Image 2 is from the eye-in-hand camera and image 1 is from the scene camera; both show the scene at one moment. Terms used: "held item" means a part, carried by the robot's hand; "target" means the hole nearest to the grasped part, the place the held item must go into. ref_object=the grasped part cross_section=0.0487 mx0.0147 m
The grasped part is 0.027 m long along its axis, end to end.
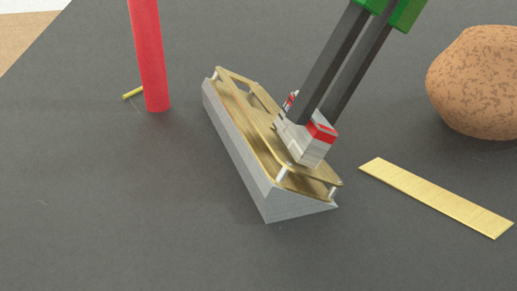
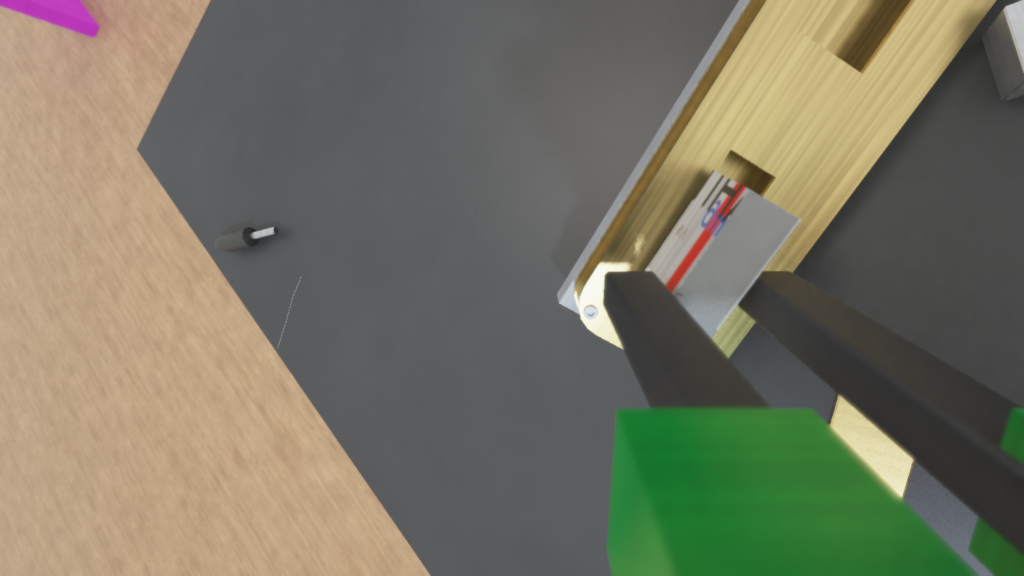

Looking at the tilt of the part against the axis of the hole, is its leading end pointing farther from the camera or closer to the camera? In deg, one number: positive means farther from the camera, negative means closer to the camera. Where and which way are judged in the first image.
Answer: 3.1
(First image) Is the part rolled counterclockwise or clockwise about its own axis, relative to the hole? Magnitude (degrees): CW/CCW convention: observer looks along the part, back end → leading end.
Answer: counterclockwise, 0.8°
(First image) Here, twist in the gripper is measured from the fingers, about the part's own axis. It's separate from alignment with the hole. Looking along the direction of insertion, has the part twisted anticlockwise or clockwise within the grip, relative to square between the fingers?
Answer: clockwise
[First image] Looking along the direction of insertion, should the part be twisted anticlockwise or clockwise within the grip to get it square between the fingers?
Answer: anticlockwise
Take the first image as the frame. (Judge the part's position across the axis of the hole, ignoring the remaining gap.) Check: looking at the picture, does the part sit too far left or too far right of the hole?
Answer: Too far right
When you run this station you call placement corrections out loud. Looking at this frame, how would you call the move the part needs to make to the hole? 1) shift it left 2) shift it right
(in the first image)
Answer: 1
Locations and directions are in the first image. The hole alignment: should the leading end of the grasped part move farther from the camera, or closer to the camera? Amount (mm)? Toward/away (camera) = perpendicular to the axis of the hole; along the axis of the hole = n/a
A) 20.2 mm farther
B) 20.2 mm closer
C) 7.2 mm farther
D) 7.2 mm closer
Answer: C
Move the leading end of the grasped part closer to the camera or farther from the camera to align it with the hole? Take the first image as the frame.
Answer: farther
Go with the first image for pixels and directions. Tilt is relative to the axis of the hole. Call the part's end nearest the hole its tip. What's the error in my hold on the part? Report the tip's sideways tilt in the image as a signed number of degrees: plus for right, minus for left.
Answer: -1.7°
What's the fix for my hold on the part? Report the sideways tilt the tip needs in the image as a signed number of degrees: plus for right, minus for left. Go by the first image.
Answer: 1.7°
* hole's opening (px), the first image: (290, 146)
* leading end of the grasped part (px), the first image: (292, 145)
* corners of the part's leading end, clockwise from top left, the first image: (272, 124), (289, 130), (315, 169), (296, 162)
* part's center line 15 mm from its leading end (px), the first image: (304, 126)
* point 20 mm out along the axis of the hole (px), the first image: (304, 120)
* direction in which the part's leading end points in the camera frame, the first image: [-0.48, 0.81, 0.35]
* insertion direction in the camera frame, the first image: [-0.47, 0.83, 0.29]
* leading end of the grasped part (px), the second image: (682, 258)
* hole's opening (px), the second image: (701, 240)
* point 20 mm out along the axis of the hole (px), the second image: (726, 258)
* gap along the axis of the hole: 3.3 mm
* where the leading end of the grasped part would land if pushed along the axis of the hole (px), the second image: (679, 255)
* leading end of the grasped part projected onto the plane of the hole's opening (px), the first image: (290, 149)
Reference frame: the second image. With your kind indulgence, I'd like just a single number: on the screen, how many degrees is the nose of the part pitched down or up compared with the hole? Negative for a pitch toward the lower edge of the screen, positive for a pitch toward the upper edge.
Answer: +3.0°
